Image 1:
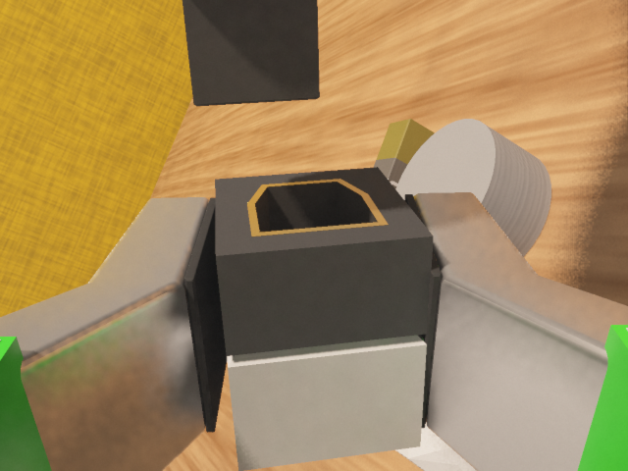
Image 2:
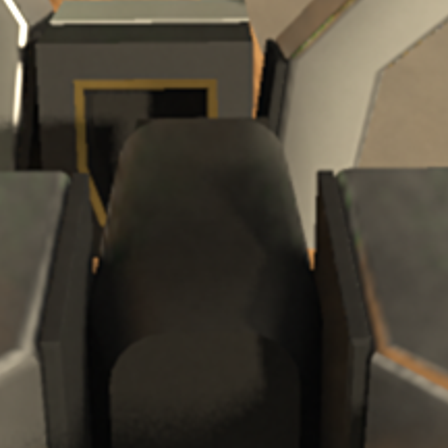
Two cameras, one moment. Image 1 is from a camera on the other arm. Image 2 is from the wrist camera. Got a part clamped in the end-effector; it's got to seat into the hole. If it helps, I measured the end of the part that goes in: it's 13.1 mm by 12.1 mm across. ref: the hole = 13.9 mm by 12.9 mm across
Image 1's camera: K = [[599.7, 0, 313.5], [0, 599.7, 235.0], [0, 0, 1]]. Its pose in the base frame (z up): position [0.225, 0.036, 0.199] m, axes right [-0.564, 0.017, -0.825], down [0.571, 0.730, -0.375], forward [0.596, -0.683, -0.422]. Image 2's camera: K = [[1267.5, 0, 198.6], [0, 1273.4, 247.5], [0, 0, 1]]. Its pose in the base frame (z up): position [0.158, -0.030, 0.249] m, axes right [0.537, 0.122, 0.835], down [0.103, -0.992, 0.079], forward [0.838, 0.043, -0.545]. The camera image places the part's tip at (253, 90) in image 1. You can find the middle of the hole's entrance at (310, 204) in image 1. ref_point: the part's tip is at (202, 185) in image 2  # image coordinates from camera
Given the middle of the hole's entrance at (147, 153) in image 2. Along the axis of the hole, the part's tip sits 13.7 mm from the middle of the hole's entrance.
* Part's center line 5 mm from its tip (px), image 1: (250, 41)
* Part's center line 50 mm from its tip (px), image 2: (205, 444)
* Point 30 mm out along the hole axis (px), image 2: (133, 252)
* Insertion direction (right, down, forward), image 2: [0.00, -0.34, 0.94]
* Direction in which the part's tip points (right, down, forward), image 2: [0.00, -0.34, 0.94]
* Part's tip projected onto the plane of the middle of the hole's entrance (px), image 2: (202, 146)
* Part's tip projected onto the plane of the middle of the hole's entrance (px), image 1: (261, 210)
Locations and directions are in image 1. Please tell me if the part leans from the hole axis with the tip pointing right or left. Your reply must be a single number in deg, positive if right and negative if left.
0
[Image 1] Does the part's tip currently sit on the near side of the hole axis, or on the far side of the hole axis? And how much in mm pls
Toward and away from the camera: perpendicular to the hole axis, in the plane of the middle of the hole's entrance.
Near side, 1 mm
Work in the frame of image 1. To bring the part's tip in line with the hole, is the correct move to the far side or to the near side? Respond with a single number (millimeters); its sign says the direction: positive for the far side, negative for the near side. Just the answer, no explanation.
1
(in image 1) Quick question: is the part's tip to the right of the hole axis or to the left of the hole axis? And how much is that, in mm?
Left, 6 mm
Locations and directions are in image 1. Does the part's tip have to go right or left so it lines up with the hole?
Right
